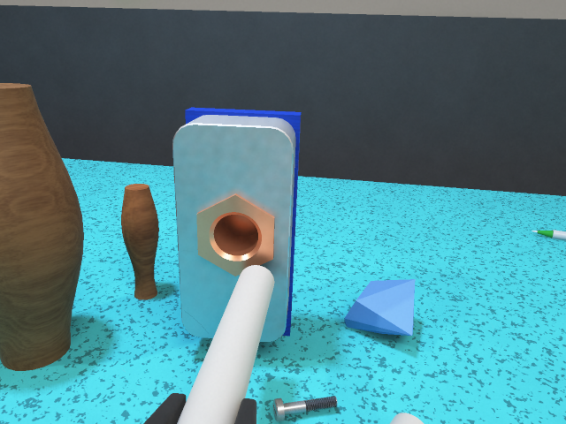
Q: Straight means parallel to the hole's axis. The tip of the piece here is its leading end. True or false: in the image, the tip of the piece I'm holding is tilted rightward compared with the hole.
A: True
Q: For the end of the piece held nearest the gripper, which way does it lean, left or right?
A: left
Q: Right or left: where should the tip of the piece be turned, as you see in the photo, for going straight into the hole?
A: left
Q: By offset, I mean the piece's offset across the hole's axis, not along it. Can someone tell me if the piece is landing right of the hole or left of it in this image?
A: It's landing right of it.
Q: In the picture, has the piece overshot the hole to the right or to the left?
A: It has overshot to the right.
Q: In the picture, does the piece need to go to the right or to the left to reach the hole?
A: It needs to go to the left.
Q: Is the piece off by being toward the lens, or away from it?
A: Away from the lens, 14.8 mm.
